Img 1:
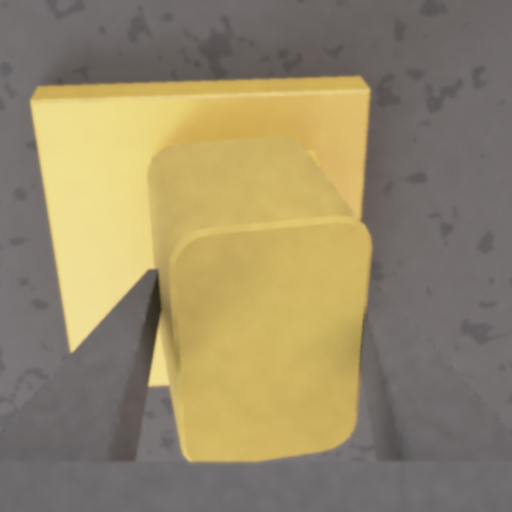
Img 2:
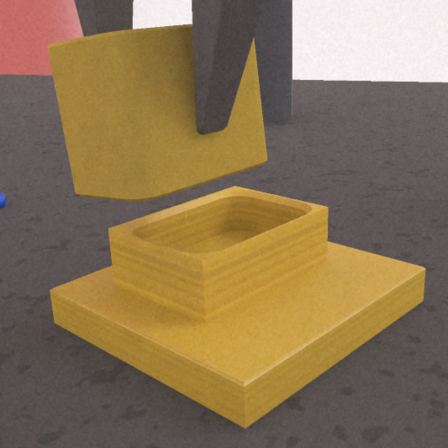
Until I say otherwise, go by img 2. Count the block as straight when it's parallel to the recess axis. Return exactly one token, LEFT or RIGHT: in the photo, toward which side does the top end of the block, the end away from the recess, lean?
LEFT
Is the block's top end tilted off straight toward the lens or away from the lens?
Away from the lens, 5 degrees.
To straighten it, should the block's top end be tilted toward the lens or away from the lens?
Toward the lens, 5 degrees.
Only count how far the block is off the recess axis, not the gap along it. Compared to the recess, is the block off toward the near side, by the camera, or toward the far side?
Toward the near side, 19.6 mm.
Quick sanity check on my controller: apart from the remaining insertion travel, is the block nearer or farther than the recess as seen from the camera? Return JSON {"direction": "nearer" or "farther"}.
{"direction": "nearer"}
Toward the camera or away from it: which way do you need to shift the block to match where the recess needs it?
Away
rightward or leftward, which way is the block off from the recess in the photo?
leftward
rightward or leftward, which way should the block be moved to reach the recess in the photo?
rightward
